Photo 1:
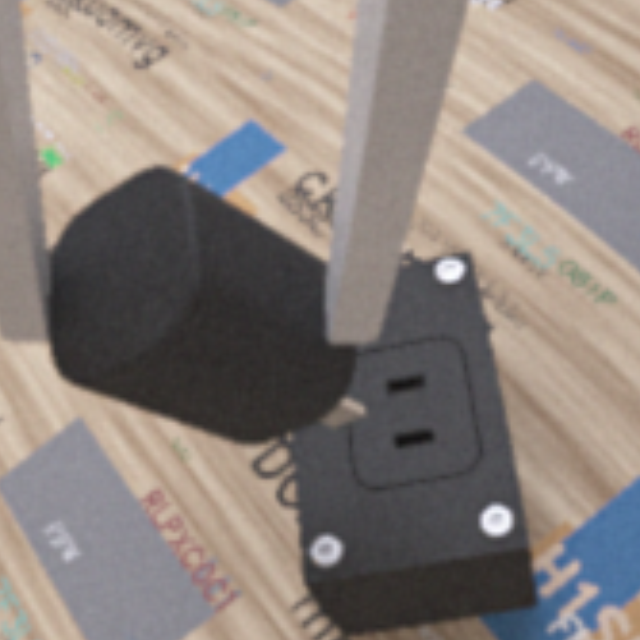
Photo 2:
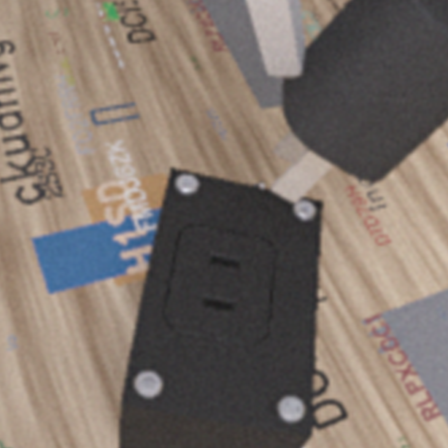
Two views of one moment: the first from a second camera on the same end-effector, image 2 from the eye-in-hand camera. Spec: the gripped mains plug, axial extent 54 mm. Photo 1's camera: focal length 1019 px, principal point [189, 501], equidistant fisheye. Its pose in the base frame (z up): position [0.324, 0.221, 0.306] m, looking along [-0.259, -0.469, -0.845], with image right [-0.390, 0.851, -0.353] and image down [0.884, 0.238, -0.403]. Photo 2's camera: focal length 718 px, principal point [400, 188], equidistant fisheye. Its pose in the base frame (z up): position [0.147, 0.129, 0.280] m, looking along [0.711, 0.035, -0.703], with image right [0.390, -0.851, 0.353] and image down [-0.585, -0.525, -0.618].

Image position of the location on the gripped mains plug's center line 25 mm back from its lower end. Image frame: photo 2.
[354, 103]
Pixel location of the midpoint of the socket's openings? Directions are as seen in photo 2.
[222, 282]
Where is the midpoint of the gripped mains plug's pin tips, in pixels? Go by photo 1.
[344, 383]
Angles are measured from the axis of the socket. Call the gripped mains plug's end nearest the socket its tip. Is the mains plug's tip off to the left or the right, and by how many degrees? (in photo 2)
The left, 20°
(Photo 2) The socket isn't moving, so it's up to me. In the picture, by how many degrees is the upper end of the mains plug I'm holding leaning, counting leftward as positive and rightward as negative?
-20°
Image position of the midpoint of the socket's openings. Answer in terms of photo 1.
[409, 410]
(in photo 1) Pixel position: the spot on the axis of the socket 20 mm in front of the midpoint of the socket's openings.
[391, 358]
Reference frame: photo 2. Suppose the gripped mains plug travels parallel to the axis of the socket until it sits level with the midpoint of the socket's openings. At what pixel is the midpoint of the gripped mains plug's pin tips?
[255, 253]
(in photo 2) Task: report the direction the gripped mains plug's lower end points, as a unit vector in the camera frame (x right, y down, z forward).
[-0.67, 0.59, 0.46]
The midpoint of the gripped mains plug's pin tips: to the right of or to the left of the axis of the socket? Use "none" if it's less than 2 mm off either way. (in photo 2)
Right
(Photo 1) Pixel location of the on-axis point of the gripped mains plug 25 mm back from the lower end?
[252, 338]
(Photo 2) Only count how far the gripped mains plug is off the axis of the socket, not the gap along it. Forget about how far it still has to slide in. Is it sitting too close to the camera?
No
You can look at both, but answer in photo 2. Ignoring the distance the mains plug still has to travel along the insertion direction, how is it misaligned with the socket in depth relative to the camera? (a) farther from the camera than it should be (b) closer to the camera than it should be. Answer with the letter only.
a
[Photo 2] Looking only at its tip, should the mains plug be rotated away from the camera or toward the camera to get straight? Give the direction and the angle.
Away from the camera, 12°
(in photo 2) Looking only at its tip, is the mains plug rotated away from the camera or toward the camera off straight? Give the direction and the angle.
Toward the camera, 12°
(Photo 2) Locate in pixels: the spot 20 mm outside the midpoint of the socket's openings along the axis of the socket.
[236, 236]
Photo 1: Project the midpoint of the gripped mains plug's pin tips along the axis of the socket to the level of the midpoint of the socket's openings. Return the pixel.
[379, 464]
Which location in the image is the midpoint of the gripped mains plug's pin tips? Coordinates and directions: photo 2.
[283, 176]
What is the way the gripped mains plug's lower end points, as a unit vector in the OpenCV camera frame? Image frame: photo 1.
[0.67, 0.19, 0.72]
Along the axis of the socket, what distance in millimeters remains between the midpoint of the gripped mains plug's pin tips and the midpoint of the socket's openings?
31.4 mm
